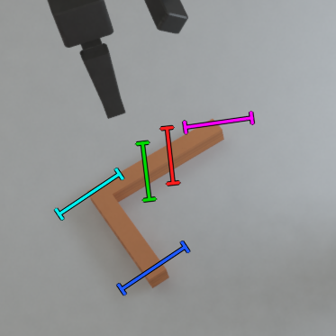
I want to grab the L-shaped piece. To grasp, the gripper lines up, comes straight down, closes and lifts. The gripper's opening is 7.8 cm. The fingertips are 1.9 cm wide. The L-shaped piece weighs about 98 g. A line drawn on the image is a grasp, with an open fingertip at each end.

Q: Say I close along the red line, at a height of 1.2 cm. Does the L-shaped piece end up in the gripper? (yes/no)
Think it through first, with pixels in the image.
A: Open fingertips: (167, 128) and (173, 183)
Way in: clear.
The fingers overlap it by 0.8 cm from their tips.
Width at the pads: 3.1 cm
Once gripped, the pads press on it head-on.
Weight: about 98 g
Center of mass: (147, 194), 5.3 cm horizontally from the middle of where it's gripped
The pads can hold that.
Answer: yes
